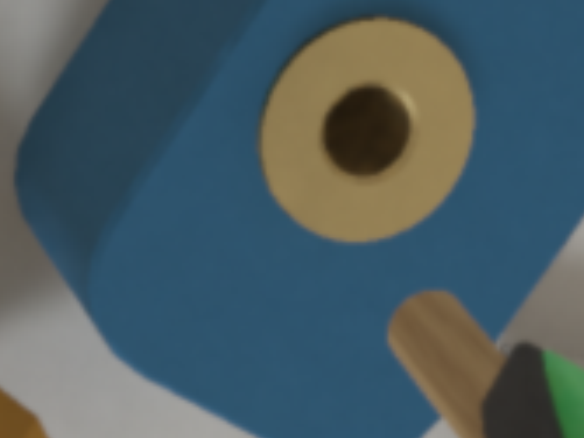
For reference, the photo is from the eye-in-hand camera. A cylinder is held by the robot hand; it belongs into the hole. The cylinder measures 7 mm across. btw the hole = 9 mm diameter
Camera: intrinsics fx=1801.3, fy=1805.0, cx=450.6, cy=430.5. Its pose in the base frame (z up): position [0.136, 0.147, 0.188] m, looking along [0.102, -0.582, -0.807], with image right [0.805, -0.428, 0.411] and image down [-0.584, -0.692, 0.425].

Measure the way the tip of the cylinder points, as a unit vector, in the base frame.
[0.07, 0.10, -0.99]
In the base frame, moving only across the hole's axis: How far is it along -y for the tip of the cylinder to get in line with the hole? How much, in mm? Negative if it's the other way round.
-6
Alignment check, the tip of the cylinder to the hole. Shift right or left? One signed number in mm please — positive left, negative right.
-5
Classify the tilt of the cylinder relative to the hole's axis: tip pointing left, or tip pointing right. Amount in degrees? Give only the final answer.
right, 1°
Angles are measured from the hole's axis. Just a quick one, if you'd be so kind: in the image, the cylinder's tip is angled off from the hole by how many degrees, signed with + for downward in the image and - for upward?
-7°
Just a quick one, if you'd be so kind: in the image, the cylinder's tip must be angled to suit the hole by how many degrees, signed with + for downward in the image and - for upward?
+7°
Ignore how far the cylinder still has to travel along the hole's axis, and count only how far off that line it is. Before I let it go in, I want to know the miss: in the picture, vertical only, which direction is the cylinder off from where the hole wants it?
Down
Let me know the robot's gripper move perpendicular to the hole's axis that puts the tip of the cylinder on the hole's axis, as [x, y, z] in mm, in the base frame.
[8.6, 5.7, 0.0]
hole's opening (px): x=370, y=133
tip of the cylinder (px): x=425, y=326
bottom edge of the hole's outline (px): x=371, y=178
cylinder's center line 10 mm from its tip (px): x=473, y=386
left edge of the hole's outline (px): x=326, y=139
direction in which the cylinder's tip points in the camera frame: [-0.40, -0.53, 0.75]
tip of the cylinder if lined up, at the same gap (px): x=478, y=217
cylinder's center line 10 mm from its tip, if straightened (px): x=475, y=373
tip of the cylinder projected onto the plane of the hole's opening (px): x=325, y=231
